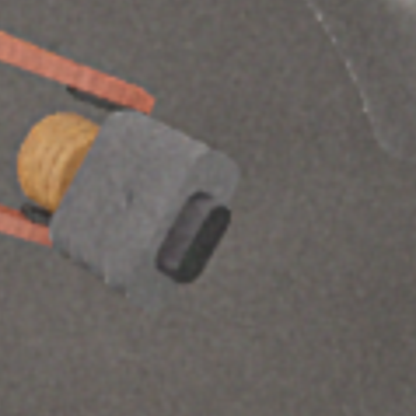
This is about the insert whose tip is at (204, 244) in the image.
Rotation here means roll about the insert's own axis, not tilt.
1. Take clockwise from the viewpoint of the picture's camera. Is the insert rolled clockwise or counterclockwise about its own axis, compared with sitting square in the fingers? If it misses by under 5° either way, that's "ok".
Clockwise

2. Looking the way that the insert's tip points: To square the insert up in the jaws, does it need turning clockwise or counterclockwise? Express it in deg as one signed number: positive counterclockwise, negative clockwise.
-11
